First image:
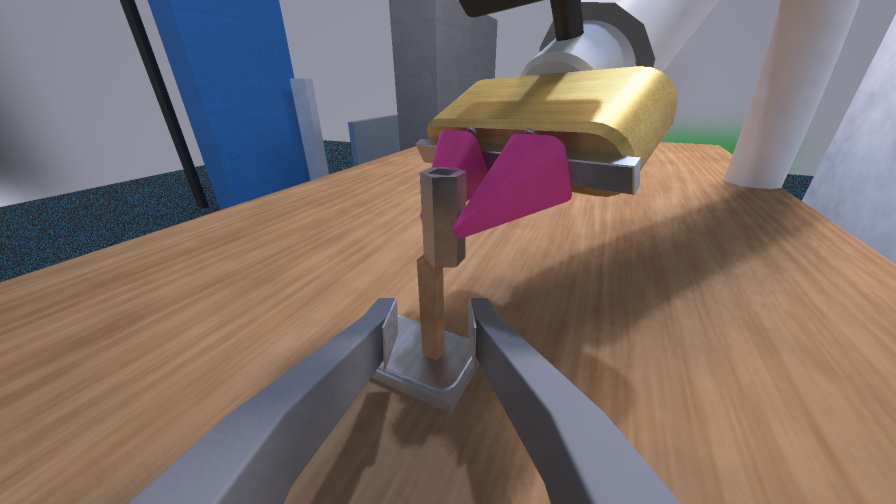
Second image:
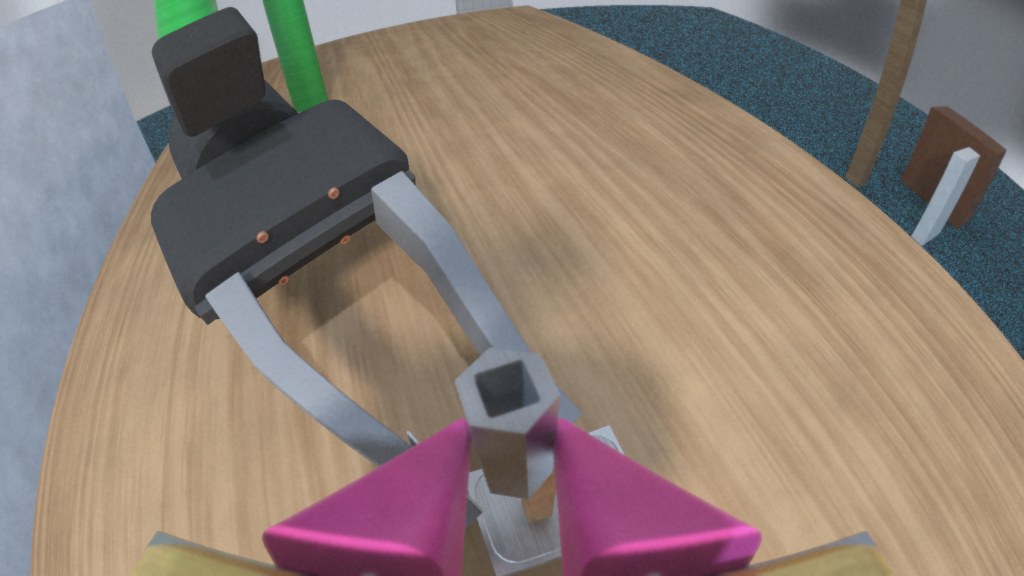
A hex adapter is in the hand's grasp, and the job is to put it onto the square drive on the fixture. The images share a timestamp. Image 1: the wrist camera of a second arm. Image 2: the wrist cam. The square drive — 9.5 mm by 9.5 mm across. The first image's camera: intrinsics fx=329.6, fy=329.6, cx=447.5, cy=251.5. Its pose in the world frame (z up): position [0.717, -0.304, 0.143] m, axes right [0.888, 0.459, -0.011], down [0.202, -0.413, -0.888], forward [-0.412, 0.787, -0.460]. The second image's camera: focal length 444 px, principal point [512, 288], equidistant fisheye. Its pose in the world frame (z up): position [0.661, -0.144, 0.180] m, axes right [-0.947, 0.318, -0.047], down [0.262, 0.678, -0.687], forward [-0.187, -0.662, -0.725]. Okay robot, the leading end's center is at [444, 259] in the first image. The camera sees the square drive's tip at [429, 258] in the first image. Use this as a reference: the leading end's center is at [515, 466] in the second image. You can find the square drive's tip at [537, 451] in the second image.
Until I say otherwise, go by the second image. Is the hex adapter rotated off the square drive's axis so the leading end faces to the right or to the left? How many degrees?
0°
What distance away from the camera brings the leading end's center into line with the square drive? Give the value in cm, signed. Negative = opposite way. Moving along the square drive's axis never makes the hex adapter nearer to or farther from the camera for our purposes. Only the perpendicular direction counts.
0.40
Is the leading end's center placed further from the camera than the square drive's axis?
No
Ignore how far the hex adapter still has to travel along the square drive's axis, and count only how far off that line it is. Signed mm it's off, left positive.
6.0 mm
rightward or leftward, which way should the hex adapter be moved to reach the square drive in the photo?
rightward
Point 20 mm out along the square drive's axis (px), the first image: [428, 218]
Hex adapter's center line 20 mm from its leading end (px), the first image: [444, 219]
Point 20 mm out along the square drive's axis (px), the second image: [537, 418]
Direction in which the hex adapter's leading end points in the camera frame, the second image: [0.05, 0.69, 0.73]
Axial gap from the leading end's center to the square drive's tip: 0.01 cm
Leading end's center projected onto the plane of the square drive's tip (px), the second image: [515, 466]
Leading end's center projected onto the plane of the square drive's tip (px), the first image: [444, 259]
